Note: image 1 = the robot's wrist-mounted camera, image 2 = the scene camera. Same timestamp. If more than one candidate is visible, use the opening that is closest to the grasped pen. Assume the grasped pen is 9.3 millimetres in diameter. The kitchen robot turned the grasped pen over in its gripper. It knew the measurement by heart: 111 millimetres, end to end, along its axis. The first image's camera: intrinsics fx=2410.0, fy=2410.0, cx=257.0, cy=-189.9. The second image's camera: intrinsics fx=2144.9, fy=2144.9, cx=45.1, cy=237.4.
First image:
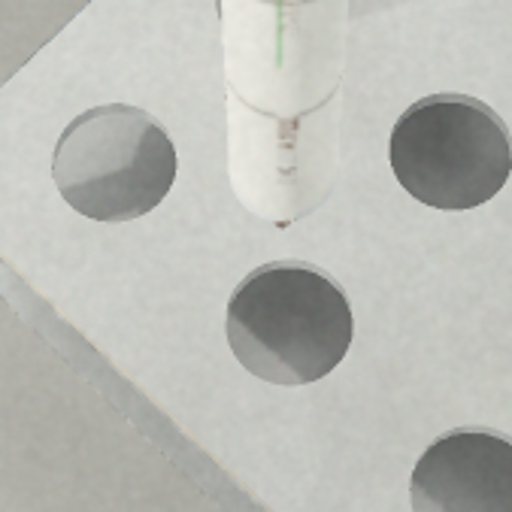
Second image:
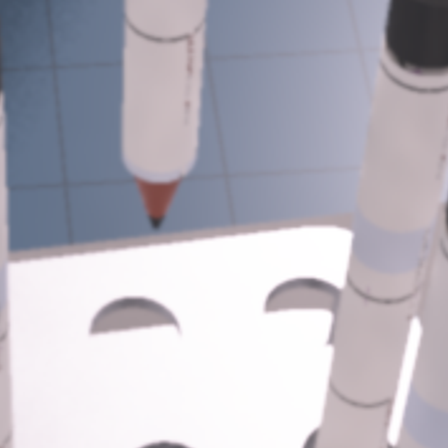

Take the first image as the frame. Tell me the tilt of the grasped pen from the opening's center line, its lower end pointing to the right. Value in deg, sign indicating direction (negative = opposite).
0
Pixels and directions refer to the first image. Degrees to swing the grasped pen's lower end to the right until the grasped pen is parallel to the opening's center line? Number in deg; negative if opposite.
0
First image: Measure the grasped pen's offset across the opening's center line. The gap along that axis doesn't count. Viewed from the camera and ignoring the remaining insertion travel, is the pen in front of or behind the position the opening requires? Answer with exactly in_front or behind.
behind
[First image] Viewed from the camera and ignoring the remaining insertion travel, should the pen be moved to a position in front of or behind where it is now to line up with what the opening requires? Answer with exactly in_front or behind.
in_front
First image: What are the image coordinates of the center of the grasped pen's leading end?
(282, 223)
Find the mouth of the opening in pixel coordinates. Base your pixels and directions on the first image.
(289, 321)
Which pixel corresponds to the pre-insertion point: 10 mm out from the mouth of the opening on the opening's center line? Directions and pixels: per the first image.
(289, 292)
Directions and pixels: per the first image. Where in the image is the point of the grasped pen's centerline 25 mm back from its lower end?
(283, 127)
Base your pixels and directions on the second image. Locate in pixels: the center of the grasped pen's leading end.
(155, 226)
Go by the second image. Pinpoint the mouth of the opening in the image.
(135, 332)
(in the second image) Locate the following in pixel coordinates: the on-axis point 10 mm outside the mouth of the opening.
(137, 289)
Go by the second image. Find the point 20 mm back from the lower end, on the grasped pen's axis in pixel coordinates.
(160, 125)
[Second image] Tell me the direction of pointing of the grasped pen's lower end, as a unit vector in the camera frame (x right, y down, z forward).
[0.01, 0.62, 0.78]
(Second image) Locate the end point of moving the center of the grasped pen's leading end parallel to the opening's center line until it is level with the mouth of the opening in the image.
(150, 336)
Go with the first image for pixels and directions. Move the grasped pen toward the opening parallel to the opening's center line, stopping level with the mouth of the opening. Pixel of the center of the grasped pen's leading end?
(282, 301)
